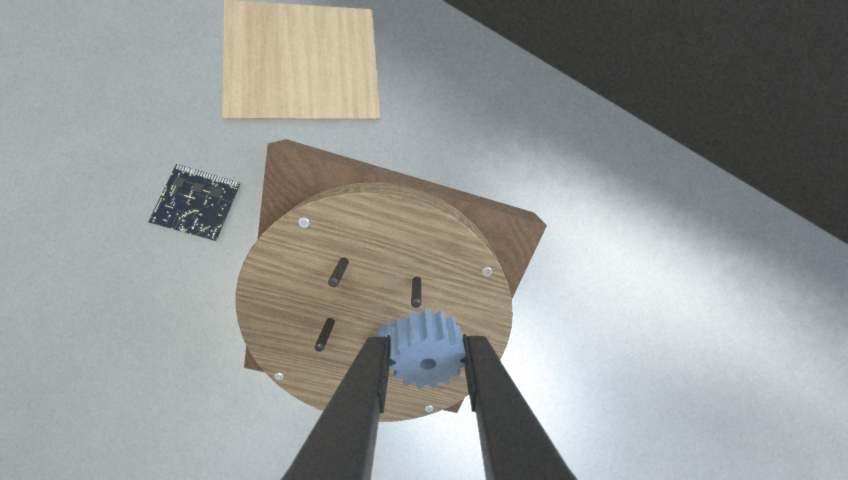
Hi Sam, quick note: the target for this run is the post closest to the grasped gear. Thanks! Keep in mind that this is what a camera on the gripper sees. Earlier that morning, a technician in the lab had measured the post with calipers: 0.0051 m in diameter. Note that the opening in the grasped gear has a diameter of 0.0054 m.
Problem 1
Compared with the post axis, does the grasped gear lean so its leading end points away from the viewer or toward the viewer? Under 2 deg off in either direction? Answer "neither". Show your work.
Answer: Leading end at [425, 335]
10 mm back along its center line: [427, 358]
If it were straight, that would be at [425, 355]
The difference has a component of 2.8 px away from the viewer
At about 2.36 px/mm, that's 2.8 / 2.36 = 1.2 mm
Its back end leans asin(1.2 / 10) = 7° that way, so its leading end points toward the viewer
Final answer: Toward

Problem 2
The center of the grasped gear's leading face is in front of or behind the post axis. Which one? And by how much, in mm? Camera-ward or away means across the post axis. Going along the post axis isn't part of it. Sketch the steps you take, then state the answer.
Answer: Leading end at [425, 335], post at [416, 304]
Gap along the axis ≈ 37.3 mm
Pushed straight on, it lands at [425, 282]
Its miss has a component of 22.6 px toward the viewer
Scale that way ≈ 1.81 px/mm
Offset = 22.6 / 1.81 = 12.5 mm
Final answer: In front, 12.5 mm

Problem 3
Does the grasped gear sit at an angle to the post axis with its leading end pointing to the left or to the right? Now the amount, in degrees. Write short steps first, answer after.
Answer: Leading end at [425, 335]
10 mm back along its center line: [427, 358]
If it were straight, that would be at [425, 355]
The difference has a component of 2.0 px to the right
At about 3.03 px/mm, that's 2.0 / 3.03 = 0.7 mm
Its back end leans asin(0.7 / 10) = 4° that way, so its leading end points to the left
Final answer: Left, 4 deg

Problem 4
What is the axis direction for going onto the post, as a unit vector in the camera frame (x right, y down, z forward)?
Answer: [0.00, -0.39, 0.92]

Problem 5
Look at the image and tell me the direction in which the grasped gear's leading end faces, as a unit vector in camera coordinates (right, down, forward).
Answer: [-0.06, -0.49, 0.87]
